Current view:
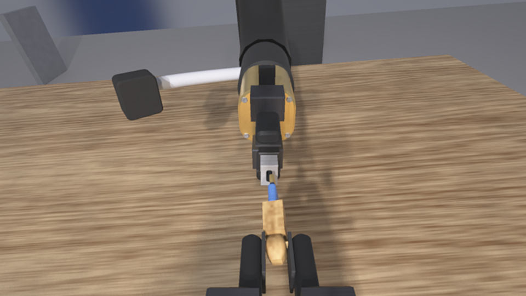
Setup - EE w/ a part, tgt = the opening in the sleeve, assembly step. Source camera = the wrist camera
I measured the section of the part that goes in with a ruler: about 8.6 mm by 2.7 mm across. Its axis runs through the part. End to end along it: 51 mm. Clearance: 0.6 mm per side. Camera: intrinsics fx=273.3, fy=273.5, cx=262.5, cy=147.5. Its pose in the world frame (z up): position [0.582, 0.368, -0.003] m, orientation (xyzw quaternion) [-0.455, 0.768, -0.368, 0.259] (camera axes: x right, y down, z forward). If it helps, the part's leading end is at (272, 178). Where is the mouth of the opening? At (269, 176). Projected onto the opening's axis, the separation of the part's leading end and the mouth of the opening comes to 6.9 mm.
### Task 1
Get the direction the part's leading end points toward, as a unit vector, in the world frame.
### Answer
[0.89, -0.44, 0.10]
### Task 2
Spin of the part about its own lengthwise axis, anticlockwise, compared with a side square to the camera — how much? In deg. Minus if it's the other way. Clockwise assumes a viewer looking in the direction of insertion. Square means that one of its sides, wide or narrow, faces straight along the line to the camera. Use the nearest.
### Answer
7.2
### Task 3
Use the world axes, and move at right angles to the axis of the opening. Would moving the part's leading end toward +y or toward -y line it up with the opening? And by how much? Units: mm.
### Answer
+y, 1.8 mm
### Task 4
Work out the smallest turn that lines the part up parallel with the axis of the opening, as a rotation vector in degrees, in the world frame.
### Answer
[3, 5, 0]
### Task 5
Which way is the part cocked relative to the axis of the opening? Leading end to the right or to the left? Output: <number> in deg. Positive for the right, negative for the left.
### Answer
-0.3
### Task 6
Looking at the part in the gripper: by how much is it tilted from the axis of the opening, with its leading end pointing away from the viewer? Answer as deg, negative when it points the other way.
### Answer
-6.1
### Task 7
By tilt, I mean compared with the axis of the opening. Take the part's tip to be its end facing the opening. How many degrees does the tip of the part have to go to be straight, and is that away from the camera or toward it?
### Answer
6.1°, away from the camera
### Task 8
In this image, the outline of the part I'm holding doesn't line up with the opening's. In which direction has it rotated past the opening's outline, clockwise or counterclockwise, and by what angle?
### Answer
Counterclockwise, 10.0°.
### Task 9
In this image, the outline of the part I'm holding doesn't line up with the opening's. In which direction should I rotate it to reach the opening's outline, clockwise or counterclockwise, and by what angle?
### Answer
Clockwise, 10.0°.
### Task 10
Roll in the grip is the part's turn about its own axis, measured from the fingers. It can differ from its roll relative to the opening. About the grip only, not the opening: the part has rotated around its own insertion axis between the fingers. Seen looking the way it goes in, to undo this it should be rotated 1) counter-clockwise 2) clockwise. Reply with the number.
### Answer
2
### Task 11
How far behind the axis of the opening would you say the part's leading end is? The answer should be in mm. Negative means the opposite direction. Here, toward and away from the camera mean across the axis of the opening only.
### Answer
-3.9
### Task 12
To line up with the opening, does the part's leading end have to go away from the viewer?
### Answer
Yes
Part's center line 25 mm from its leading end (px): (274, 214)
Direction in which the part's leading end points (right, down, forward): [-0.01, -0.67, 0.74]
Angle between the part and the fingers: 8.0 deg
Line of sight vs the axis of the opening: 41.9 deg
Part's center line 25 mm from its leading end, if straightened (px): (274, 211)
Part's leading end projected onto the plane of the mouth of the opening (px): (272, 171)
